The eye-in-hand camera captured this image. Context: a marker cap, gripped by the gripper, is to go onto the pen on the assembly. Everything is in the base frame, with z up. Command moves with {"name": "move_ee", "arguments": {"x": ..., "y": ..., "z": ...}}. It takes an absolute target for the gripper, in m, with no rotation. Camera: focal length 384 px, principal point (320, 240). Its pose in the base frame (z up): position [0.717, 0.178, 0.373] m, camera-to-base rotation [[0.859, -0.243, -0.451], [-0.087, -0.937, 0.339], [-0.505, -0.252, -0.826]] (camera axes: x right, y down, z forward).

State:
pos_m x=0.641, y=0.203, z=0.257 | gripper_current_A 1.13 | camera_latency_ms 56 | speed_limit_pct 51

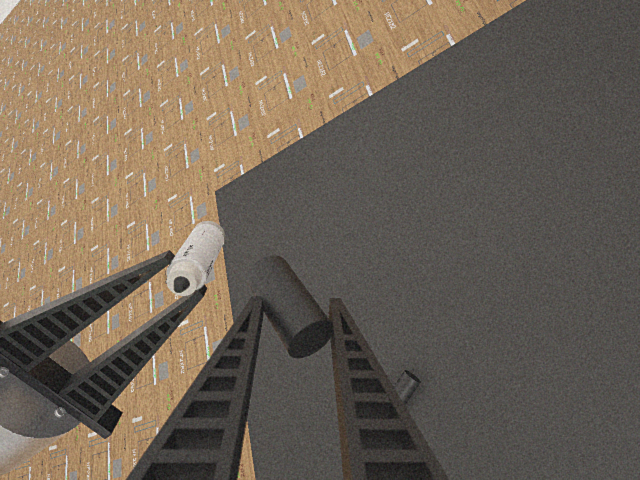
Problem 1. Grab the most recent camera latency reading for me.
56 ms
